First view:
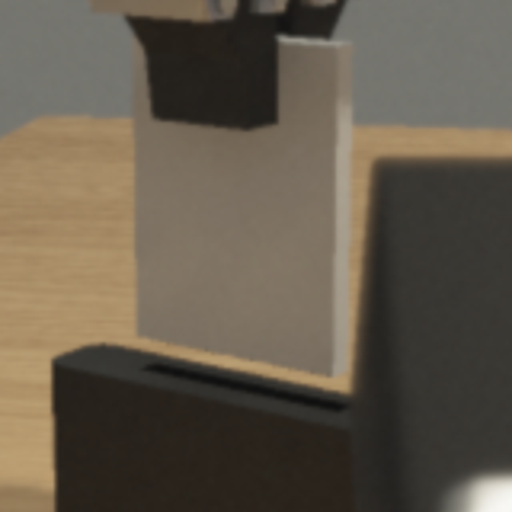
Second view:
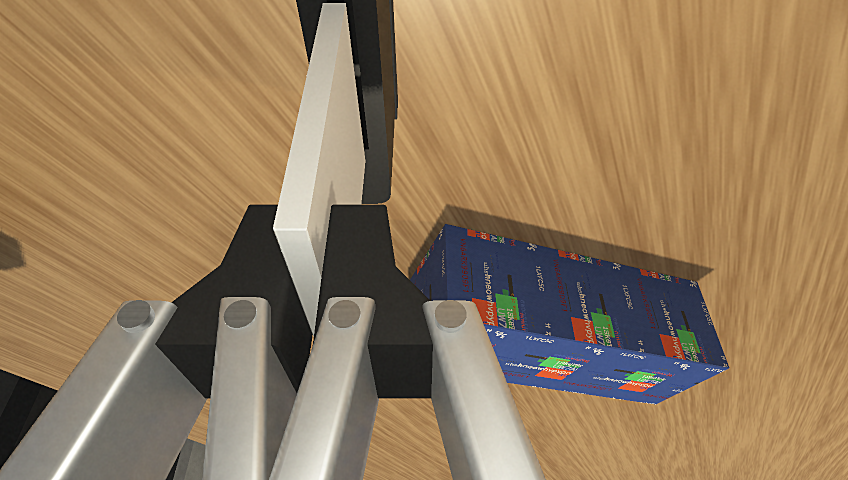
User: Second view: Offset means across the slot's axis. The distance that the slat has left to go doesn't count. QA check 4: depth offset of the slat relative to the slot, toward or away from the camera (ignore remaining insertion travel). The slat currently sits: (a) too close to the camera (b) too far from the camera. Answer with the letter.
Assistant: a

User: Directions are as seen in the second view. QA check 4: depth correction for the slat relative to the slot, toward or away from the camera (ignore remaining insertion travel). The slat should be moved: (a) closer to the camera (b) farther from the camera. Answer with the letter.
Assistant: b
